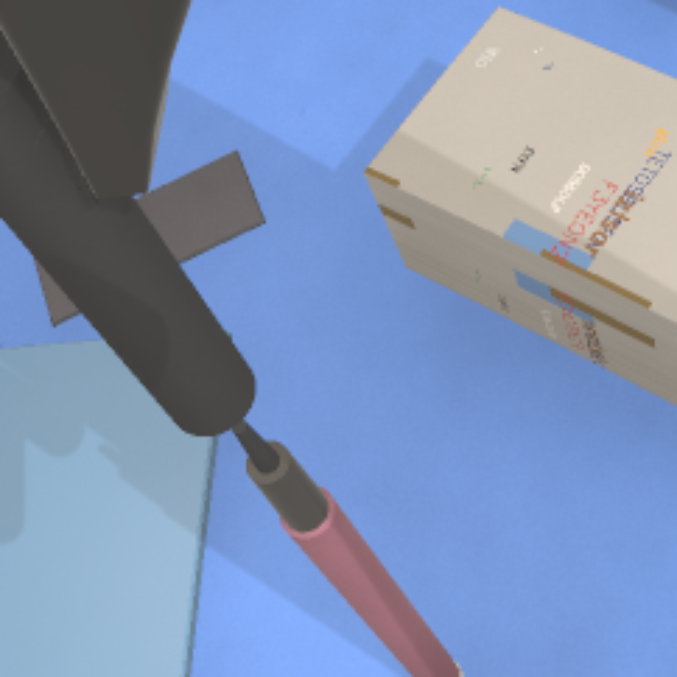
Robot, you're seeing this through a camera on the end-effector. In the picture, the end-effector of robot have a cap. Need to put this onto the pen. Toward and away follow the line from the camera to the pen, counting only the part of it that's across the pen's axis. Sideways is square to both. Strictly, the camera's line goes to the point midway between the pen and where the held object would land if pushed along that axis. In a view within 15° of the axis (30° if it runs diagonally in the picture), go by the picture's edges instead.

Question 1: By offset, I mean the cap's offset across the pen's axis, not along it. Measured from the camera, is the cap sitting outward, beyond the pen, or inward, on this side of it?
Inward

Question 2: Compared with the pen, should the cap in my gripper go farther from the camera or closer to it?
It should go farther from the camera.

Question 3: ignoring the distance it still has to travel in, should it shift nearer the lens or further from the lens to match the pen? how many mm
further from the lens, 7.6 mm
